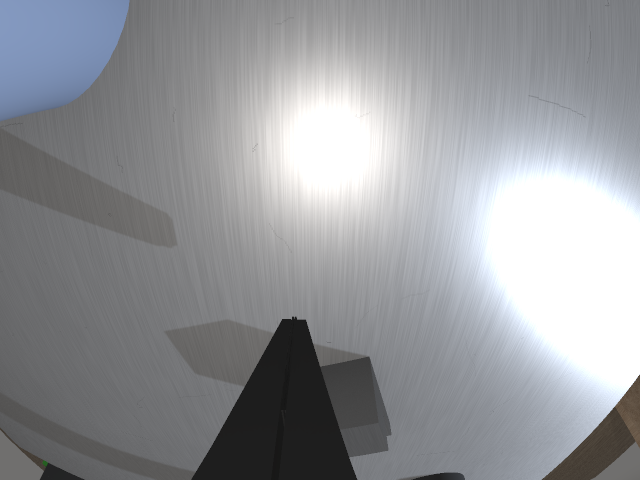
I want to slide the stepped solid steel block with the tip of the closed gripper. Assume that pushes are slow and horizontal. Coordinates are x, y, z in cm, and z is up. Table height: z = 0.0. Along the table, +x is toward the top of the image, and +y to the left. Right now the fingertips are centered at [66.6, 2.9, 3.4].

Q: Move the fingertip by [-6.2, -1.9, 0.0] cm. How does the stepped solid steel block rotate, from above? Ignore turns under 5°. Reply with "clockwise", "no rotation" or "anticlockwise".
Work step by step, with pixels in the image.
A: The push goes from [295, 331] to [340, 420].
In the image, it goes mostly down.
The center of mass is at [348, 413]. Projected to the push's height, it's at [349, 437].
The push's line passes through the center of mass.
Pushing down, through the center of mass, slides it with almost no turn.
Answer: no rotation

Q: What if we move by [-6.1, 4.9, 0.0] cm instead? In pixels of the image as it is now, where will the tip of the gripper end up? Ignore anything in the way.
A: [207, 412]
